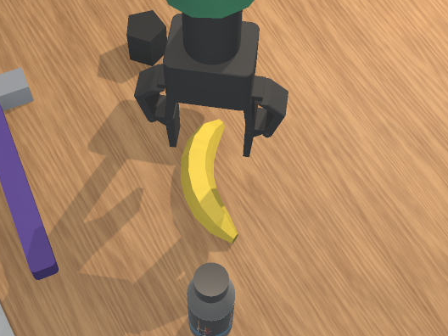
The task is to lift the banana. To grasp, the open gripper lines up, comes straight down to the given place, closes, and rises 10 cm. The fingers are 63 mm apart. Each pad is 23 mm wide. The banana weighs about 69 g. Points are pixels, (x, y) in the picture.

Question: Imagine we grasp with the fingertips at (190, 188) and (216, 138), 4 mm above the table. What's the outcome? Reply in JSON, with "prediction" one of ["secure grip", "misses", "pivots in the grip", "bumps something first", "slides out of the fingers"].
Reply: {"prediction": "bumps something first"}
